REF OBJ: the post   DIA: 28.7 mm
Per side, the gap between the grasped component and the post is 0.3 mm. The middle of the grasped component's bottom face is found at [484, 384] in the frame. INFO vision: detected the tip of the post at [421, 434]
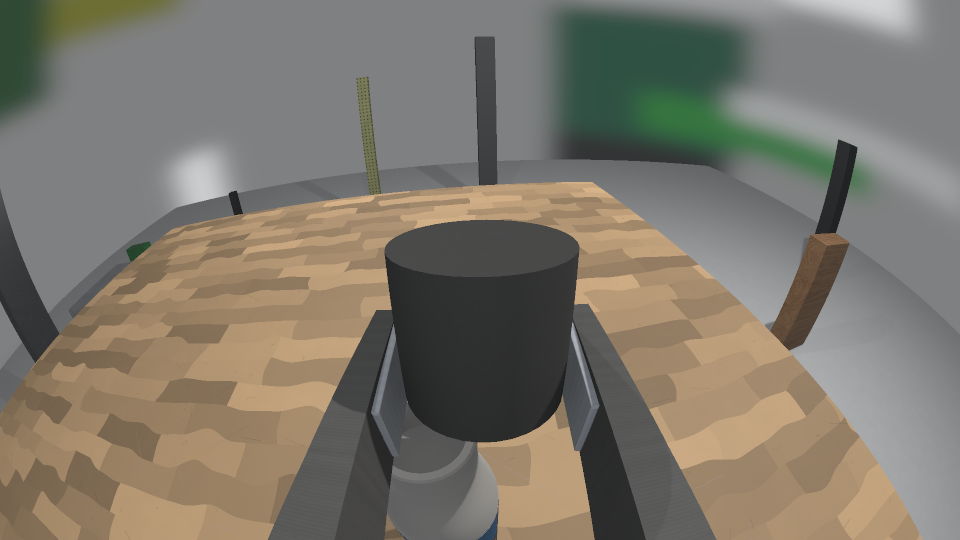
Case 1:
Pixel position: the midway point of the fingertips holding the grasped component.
[483, 331]

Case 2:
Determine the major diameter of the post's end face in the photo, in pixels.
104 px

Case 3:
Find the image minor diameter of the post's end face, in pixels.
85 px

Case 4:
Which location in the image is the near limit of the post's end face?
[426, 480]

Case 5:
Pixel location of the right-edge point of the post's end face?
[473, 426]

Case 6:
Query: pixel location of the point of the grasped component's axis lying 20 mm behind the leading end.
[482, 302]

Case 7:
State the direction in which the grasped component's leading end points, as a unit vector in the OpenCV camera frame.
[0.02, 0.93, 0.36]

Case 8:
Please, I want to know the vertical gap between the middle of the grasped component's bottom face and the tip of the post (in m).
0.020 m

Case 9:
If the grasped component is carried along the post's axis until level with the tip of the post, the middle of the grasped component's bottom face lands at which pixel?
[485, 432]

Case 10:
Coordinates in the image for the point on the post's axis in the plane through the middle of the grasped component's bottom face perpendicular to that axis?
[408, 386]

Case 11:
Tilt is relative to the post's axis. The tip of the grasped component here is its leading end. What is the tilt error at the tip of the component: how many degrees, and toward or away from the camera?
9° toward the camera

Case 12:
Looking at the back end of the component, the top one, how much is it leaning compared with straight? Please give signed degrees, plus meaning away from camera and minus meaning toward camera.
+9°

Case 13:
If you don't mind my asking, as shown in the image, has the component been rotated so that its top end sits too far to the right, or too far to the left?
Its top end sits 2° too far to the right.
